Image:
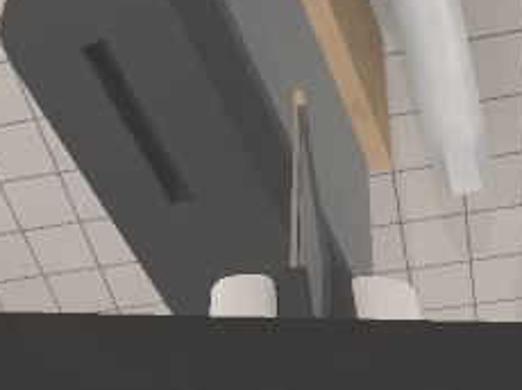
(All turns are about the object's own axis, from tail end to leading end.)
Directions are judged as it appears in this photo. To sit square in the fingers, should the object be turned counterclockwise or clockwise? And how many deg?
2 degrees clockwise
